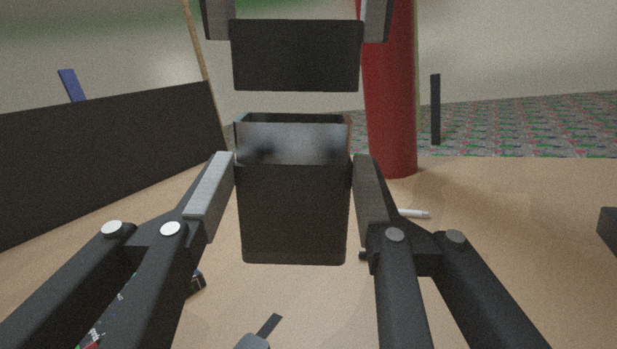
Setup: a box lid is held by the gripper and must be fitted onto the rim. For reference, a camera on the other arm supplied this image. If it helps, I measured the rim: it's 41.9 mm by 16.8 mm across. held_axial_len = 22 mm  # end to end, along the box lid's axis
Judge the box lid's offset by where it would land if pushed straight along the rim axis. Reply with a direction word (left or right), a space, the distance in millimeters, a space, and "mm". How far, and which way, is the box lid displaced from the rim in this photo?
right 1.3 mm

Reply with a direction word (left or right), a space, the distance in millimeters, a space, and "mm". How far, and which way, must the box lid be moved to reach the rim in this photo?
left 1.3 mm

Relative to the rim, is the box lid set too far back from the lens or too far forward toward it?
Too far back from the lens, 7.6 mm.

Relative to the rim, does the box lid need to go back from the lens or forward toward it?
Forward toward the lens, 7.6 mm.

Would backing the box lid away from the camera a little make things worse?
Yes

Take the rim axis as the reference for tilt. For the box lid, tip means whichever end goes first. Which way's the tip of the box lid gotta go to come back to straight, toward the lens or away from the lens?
Away

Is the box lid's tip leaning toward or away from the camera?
It's leaning toward the camera.

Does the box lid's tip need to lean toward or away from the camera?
It needs to lean away from the camera.
